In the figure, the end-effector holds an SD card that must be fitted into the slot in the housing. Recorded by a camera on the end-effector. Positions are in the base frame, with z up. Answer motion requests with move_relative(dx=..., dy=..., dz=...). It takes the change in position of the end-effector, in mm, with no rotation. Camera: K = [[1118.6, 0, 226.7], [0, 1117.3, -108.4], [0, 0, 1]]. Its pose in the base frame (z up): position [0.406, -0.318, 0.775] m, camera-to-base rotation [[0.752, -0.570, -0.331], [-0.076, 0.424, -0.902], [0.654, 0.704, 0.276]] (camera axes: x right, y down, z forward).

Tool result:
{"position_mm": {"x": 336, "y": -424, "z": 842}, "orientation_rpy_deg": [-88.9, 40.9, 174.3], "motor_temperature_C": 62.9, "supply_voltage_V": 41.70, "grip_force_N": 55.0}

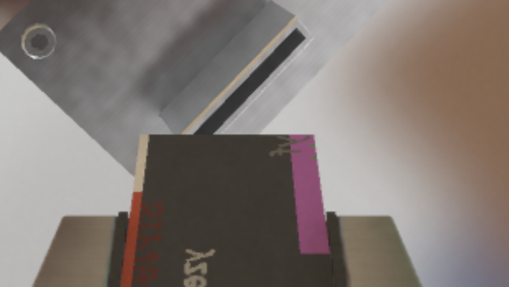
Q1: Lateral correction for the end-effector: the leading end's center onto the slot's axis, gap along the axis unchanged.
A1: move_relative(dx=7, dy=-3, dz=6)

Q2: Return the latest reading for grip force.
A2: 55.0 N
